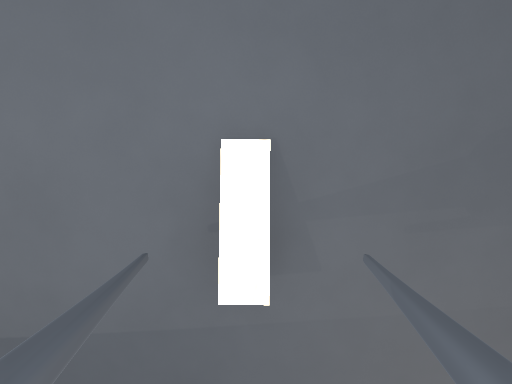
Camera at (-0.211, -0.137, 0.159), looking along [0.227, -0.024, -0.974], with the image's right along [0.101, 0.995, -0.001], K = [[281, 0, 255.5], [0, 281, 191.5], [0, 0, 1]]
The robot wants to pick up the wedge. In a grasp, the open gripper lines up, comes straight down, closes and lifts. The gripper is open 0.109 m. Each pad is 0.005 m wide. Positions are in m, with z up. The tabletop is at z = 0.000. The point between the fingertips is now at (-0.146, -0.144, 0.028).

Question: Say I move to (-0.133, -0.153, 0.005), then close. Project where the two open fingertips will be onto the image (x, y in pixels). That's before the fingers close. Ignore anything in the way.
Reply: (152, 261) and (334, 262)

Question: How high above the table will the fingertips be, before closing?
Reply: 0.005 m

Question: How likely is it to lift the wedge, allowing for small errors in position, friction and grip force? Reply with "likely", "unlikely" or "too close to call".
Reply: likely
